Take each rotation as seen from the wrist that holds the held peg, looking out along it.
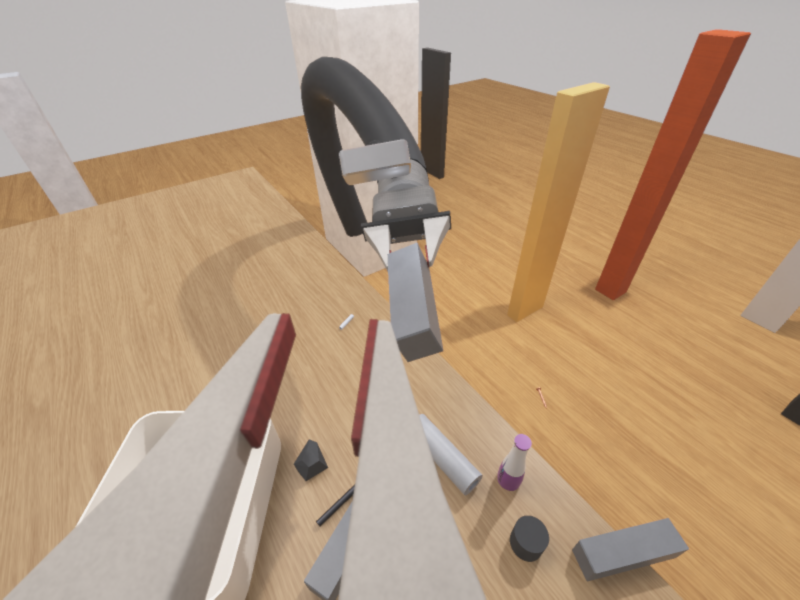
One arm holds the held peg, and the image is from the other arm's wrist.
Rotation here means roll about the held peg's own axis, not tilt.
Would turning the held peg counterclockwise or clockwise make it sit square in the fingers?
counterclockwise
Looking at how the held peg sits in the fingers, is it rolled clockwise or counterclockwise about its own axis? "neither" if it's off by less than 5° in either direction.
clockwise
